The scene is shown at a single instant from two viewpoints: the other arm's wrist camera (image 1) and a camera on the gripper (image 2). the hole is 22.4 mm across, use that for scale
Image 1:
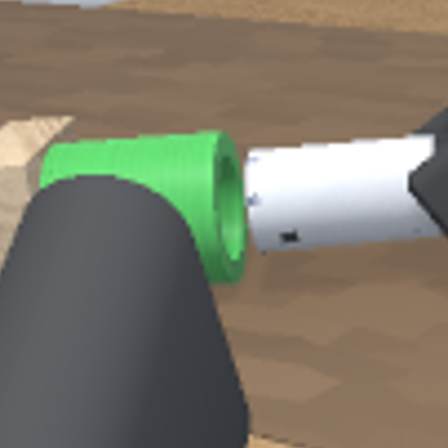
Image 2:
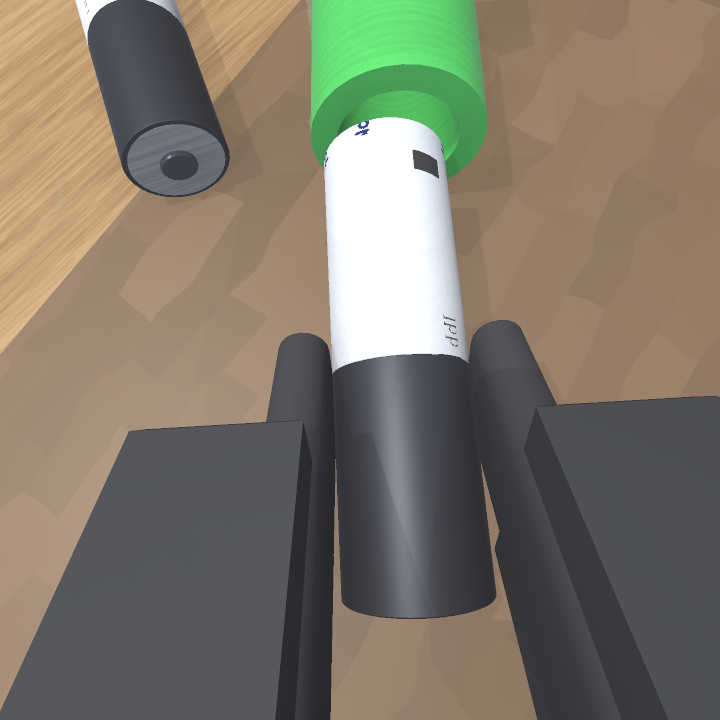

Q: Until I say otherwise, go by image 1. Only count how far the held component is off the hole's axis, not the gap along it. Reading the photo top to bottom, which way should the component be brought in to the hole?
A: Toward the bottom
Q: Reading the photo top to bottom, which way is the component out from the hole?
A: Toward the top
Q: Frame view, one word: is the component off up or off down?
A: up
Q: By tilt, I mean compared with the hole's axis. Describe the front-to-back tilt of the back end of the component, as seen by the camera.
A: Leaning away from the camera
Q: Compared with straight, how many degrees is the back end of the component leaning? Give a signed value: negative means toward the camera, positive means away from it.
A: +2°
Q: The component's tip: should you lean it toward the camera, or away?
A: away
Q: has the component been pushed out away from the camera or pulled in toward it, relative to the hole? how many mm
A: pulled in toward the camera, 3.3 mm
